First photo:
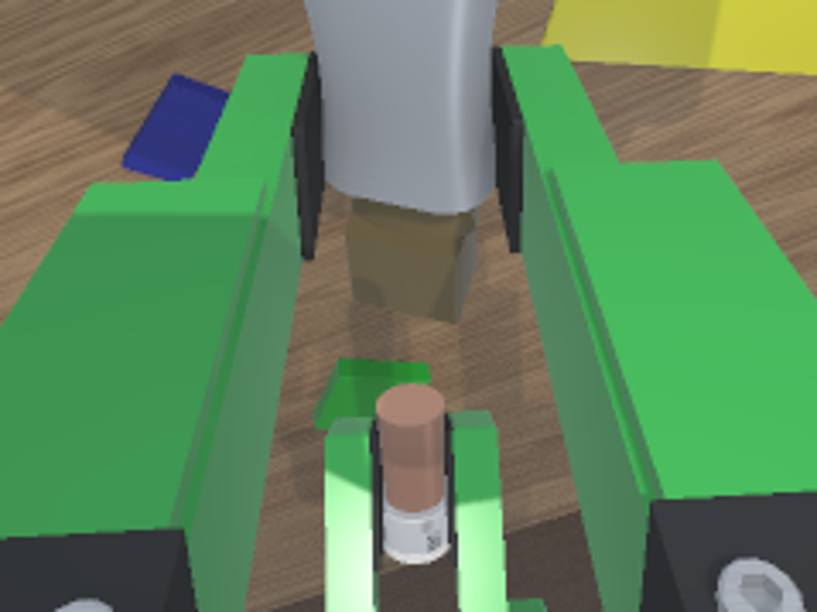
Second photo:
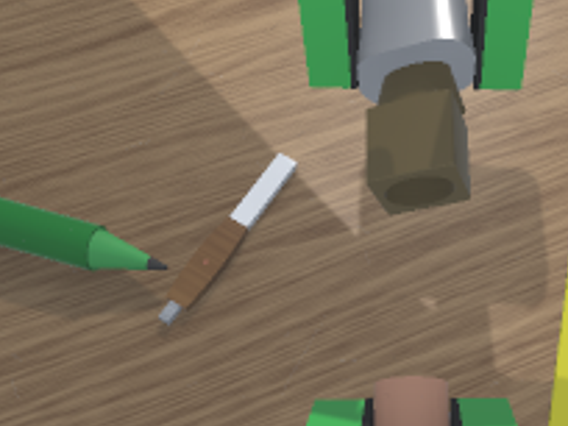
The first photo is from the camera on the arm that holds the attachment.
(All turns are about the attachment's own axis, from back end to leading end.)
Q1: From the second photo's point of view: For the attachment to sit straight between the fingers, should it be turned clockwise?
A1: Yes
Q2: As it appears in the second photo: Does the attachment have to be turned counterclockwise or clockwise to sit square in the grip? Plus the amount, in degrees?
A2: Clockwise, 19°
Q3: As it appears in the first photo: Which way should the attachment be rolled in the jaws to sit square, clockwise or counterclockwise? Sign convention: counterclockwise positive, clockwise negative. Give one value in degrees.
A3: 19
